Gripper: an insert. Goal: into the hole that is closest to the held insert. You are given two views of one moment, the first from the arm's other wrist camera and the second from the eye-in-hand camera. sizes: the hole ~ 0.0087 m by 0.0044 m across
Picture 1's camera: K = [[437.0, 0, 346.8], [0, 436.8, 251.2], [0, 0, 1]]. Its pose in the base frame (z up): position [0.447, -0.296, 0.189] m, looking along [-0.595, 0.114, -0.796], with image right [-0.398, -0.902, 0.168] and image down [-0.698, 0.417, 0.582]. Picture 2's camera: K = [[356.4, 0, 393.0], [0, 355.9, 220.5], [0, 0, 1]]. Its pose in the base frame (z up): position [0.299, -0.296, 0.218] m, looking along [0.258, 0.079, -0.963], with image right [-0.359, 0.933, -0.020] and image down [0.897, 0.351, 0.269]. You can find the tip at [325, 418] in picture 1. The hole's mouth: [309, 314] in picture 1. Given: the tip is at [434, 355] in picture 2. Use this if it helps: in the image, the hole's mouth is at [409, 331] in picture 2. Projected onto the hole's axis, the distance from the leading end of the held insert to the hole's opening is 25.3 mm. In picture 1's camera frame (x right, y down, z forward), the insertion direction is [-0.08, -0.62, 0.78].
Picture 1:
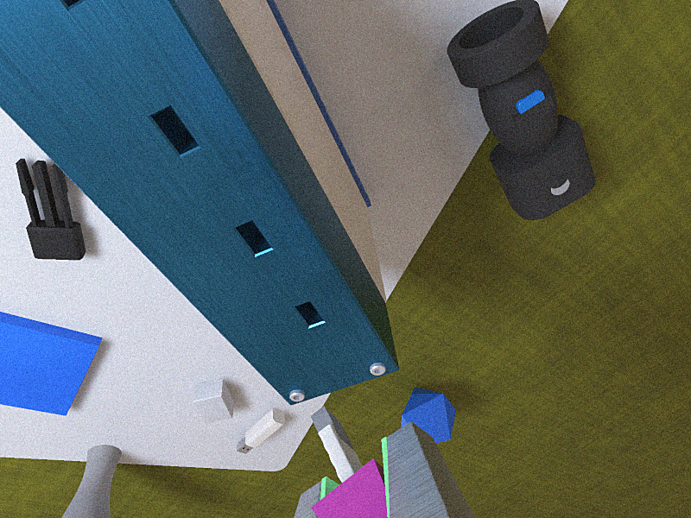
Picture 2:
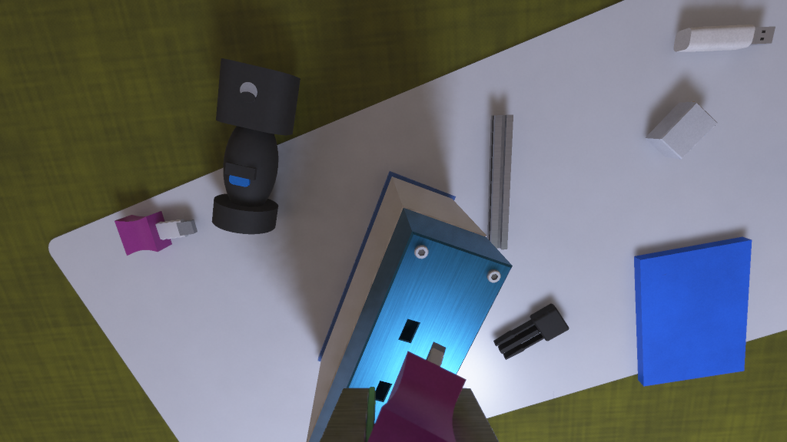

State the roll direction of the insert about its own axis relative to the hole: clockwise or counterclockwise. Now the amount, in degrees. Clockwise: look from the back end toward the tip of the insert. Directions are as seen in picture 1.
counterclockwise, 2.2°
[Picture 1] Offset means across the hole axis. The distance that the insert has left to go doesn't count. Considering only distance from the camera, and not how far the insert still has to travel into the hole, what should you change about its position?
Move it closer to the camera
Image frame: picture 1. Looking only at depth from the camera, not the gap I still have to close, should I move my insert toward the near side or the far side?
Toward the near side.
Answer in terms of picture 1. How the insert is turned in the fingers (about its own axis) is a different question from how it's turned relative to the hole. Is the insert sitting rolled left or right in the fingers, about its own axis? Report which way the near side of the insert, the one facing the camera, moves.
right
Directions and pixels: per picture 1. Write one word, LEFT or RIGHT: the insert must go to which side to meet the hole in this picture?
LEFT
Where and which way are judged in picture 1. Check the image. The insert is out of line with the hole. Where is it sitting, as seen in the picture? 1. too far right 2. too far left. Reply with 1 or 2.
1
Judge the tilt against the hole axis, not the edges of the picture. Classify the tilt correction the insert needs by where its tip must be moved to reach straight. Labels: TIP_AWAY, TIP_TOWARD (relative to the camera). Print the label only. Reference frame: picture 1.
TIP_TOWARD
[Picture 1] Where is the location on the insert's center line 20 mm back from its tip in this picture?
[361, 491]
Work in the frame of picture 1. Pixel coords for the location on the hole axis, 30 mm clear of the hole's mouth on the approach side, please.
[311, 414]
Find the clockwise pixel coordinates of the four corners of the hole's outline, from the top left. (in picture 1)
[294, 307], [309, 302], [323, 321], [309, 327]
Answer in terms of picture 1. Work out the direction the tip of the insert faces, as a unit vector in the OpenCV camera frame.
[-0.41, -0.45, 0.79]
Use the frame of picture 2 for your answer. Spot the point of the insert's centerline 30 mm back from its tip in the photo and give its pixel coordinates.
[412, 426]
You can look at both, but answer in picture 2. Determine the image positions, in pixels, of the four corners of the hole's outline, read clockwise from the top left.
[408, 319], [419, 323], [410, 342], [399, 339]
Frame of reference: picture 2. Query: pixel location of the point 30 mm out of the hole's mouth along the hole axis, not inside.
[421, 392]
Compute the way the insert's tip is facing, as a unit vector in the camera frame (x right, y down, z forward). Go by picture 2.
[0.27, -0.15, 0.95]
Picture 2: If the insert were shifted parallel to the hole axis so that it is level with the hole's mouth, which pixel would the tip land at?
[422, 309]
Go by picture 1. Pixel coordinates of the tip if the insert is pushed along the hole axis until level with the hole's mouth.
[321, 337]
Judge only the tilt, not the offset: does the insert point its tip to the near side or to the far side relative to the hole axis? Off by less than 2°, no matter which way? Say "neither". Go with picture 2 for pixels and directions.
far side
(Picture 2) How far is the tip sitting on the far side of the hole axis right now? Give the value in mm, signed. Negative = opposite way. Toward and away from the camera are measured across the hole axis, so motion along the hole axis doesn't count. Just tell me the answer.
-7.7
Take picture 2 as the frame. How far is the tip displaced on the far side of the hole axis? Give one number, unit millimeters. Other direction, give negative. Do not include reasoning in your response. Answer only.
-7.7
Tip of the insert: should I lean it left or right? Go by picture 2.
Left.
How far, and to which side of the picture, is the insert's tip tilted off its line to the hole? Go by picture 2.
17.5° to the right
